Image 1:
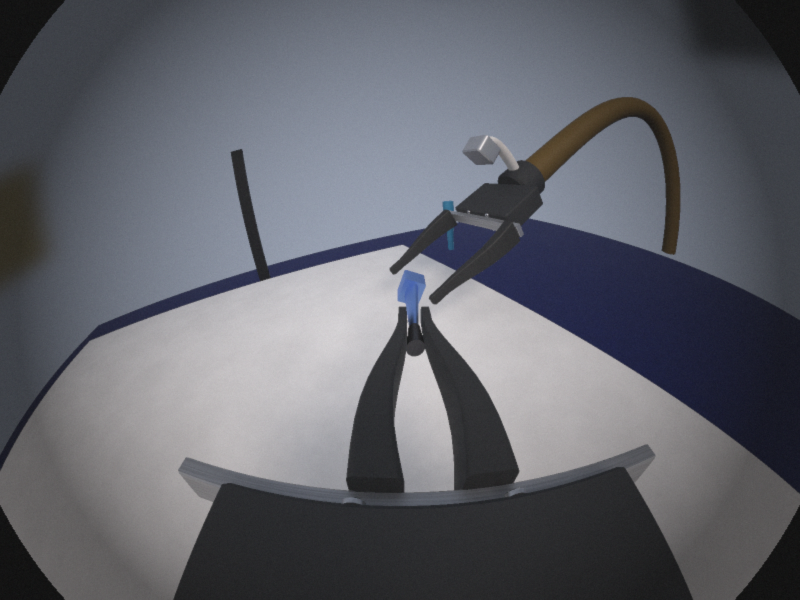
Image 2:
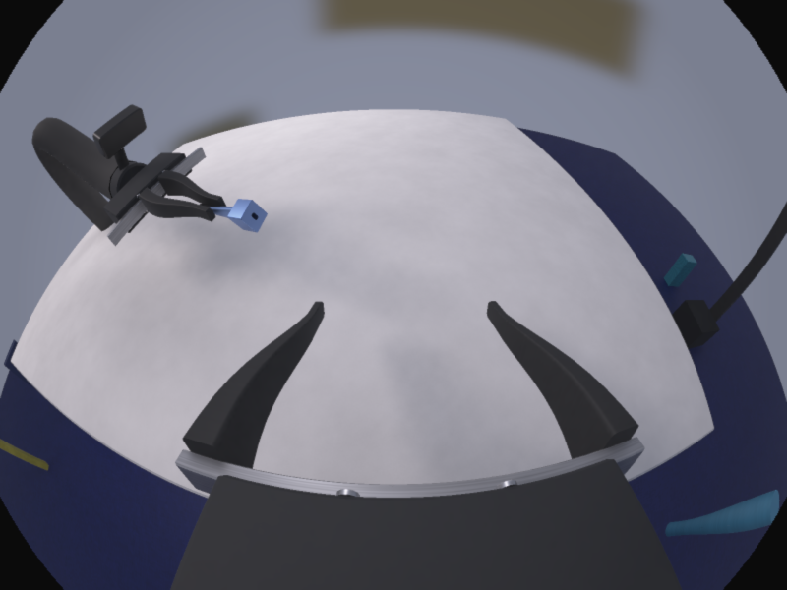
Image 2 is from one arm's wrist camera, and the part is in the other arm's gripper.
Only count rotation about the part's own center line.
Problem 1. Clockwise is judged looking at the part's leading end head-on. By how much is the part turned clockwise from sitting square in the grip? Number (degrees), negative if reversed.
-18
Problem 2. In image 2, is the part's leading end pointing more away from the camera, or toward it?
toward
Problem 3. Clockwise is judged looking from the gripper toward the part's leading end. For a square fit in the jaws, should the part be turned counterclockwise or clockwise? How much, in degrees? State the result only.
18° counterclockwise
